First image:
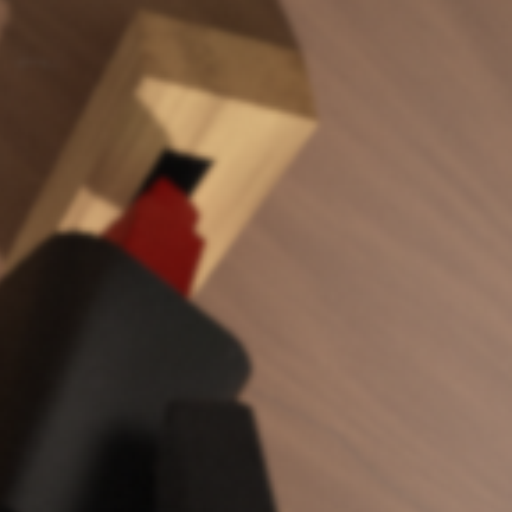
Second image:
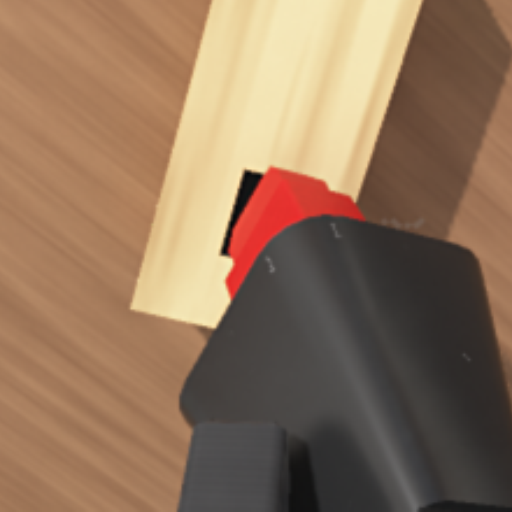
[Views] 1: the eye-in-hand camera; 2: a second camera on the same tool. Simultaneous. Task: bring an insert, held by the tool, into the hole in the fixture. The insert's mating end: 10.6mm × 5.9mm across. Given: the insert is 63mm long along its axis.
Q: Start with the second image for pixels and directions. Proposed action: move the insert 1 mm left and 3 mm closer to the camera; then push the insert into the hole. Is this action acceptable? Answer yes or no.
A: No. That move goes the wrong way. Tilt the insert's tail end 20 degrees left and 4 degrees closer to the camera, pivoting on its tip. Turn it 13 degrees counterclockwise, as seen from its tail end. Move the insert 1 mm left and 3 mm farther from the camera. Then guide it straight in.
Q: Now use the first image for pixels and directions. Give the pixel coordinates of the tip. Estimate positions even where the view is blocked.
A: [157, 208]
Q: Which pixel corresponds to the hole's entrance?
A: [170, 184]
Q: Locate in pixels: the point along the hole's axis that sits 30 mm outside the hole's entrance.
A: [195, 435]
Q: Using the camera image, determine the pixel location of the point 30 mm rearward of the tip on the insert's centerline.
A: [73, 417]
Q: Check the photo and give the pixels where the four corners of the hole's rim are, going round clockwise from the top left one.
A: [163, 146], [216, 160], [177, 219], [126, 206]
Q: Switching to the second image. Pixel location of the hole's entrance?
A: [259, 219]
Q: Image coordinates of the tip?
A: [270, 202]
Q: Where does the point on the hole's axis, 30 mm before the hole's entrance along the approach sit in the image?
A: [234, 418]
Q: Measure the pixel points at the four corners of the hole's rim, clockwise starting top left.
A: [243, 168], [302, 182], [275, 268], [218, 255]
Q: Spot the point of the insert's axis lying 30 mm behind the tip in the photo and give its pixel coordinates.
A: [370, 415]
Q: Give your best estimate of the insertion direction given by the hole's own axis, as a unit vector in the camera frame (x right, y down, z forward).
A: [-0.02, -0.36, 0.93]
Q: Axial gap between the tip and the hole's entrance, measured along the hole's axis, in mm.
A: 1 mm
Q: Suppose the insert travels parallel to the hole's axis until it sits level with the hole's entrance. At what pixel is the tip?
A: [271, 195]
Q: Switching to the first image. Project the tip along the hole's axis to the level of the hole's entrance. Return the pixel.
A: [156, 199]
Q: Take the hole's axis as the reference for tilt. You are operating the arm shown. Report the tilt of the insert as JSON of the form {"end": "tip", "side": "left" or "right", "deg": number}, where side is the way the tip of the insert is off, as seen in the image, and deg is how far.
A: {"end": "tip", "side": "right", "deg": 18}
